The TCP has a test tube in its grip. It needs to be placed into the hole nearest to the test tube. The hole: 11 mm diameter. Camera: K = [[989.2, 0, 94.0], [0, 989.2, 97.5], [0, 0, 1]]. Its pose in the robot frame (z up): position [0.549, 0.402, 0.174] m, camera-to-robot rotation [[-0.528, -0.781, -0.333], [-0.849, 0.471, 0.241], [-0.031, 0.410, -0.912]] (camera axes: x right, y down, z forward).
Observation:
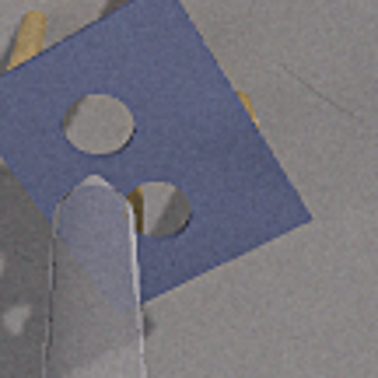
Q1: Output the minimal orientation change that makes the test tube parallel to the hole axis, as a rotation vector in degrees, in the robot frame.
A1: [-1, 2, 0]
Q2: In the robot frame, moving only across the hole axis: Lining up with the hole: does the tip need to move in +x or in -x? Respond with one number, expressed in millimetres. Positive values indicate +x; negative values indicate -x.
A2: 0.5
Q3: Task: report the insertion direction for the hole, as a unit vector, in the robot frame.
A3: [0.00, 0.00, -1.00]
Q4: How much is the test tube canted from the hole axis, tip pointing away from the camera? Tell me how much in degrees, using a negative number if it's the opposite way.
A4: -1
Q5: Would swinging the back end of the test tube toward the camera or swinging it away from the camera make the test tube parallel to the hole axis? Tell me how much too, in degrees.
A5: toward, 1 degree
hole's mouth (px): (98, 127)
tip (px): (93, 182)
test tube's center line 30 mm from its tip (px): (93, 322)
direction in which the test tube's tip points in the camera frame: [0.00, -0.43, 0.90]
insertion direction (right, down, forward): [0.03, -0.41, 0.91]
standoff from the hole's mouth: 15.9 mm
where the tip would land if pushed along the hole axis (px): (97, 131)
